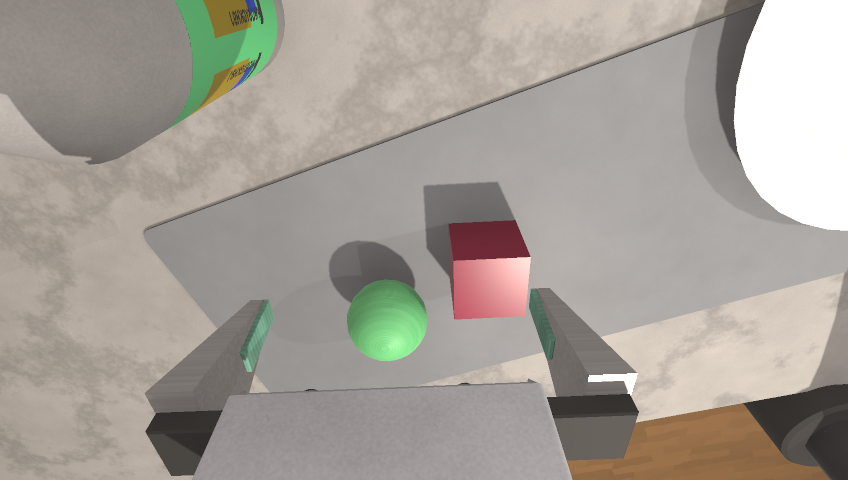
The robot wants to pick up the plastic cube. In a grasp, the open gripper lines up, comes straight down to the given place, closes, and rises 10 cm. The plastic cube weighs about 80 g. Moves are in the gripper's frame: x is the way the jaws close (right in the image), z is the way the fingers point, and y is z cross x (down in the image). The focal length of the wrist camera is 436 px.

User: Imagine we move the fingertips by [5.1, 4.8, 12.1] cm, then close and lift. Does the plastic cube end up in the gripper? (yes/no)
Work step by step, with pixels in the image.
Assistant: Open fingertips: [420, 240] and [559, 235]
Their height above the table: 1.4 cm
Way in: clear.
The fingers overlap it by 3.1 cm from their tips.
Width at the pads: 4.4 cm
Once gripped, the pads press on it head-on.
Weight: about 80 g
Center of mass: [485, 268], 1.8 cm horizontally from the middle of where it's gripped
The pads can hold that.
Answer: yes
